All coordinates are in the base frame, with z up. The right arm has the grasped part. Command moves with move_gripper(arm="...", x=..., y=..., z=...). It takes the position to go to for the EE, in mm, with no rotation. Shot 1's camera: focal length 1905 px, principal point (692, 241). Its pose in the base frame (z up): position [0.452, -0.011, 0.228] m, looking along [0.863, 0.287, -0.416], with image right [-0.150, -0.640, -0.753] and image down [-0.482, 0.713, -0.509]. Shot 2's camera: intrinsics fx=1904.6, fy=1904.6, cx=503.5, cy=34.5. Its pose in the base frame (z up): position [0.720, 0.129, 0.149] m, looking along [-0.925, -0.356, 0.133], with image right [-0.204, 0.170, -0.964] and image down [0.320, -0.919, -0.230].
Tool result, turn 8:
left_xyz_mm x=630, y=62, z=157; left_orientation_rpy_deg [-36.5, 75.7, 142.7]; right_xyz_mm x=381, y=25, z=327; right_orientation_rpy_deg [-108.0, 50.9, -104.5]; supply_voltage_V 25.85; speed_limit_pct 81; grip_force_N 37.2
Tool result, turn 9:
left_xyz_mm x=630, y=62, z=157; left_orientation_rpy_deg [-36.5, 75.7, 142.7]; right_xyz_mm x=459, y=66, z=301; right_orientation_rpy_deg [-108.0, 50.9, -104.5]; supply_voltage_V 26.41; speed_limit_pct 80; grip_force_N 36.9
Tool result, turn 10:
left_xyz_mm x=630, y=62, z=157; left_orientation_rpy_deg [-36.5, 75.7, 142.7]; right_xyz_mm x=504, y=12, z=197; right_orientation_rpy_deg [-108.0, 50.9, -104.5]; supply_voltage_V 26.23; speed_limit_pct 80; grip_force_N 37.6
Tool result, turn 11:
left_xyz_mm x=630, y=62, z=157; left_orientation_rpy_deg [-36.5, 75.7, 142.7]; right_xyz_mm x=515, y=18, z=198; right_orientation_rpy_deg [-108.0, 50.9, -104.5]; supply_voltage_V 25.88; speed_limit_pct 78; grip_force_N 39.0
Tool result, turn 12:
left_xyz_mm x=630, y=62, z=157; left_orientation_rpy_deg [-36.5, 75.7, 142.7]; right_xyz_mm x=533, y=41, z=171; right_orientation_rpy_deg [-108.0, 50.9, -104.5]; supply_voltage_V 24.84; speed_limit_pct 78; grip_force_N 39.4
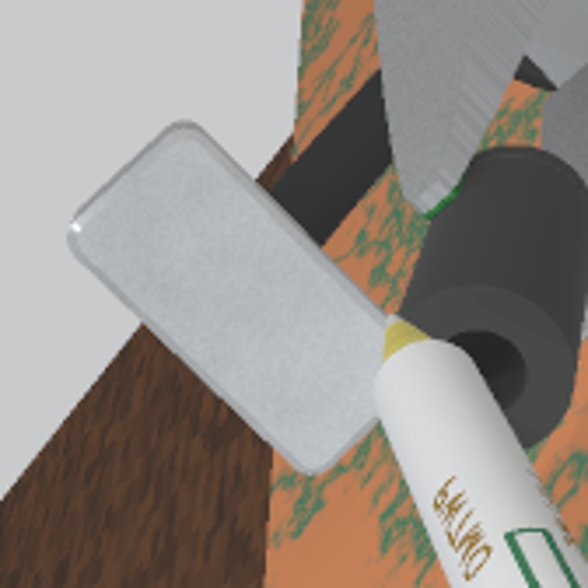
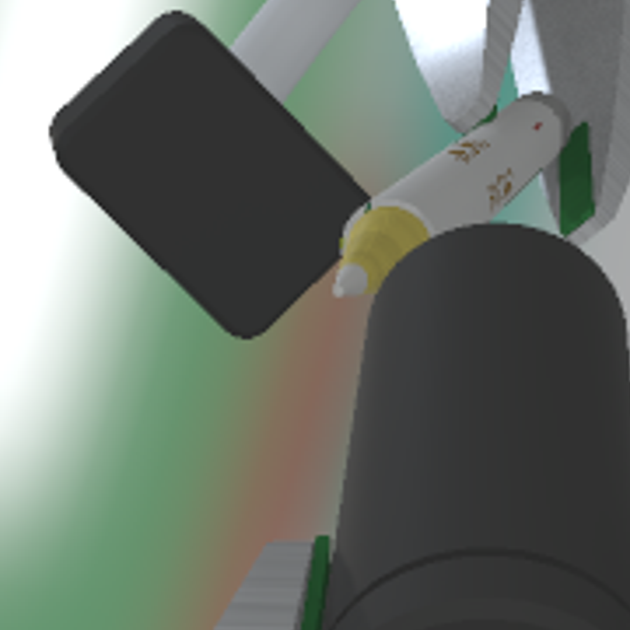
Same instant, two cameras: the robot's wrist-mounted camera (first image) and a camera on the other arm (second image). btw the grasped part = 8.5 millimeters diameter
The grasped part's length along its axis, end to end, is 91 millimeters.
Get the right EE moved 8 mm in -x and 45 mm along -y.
move_gripper(arm="right", x=525, y=-4, z=171)

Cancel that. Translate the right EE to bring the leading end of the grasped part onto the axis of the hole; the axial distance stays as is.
move_gripper(arm="right", x=531, y=46, z=160)
